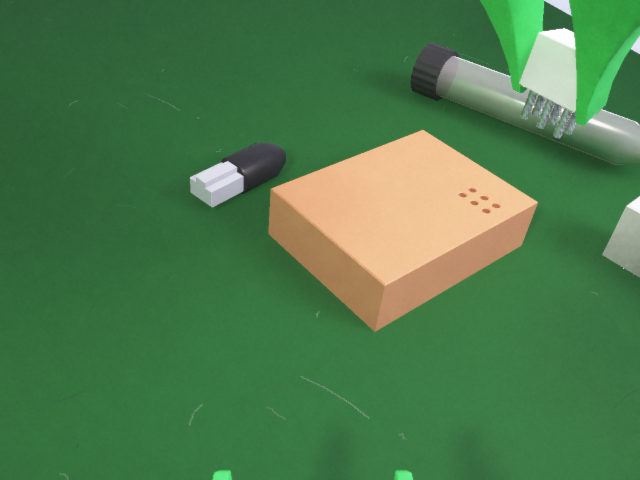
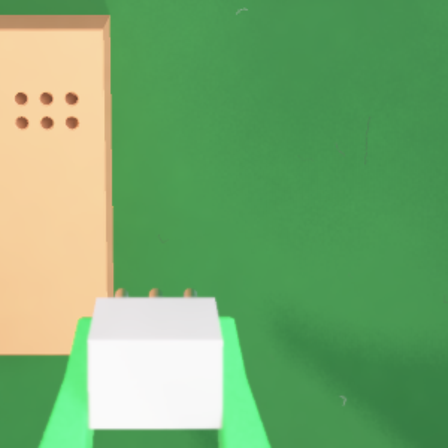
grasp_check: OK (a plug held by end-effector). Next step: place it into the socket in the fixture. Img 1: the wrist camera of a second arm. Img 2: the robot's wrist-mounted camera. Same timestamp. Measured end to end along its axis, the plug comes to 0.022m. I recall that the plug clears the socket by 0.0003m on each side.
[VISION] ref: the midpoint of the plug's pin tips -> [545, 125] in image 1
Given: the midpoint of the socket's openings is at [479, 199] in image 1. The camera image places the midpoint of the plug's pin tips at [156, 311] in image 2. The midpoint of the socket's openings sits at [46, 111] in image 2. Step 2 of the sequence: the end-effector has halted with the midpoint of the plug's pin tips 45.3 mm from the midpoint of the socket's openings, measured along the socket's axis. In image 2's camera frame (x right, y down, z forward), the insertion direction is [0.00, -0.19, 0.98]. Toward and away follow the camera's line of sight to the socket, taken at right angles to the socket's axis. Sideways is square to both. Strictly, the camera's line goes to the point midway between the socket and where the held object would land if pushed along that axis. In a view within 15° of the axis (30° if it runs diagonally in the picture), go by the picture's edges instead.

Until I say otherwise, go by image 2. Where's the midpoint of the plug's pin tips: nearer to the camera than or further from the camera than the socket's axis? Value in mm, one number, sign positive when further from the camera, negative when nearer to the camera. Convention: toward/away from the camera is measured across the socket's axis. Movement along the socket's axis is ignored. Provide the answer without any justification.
12.3
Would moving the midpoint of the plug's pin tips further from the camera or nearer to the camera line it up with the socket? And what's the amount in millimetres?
nearer, 12.3 mm
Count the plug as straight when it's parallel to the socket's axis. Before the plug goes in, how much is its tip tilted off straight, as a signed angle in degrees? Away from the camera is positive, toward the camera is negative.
+6°
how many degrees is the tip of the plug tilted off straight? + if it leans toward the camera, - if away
-6°
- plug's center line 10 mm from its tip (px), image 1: [561, 88]
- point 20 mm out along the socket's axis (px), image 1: [495, 148]
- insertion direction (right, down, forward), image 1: [-0.09, 0.76, 0.64]
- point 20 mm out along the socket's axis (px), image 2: [29, 141]
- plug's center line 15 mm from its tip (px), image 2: [155, 360]
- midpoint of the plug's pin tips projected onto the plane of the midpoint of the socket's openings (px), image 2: [158, 196]
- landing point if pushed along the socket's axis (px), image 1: [497, 258]
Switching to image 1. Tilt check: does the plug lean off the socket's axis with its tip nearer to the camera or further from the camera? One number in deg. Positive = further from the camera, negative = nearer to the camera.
-5
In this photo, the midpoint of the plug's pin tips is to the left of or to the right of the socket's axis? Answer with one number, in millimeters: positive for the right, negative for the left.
11.0
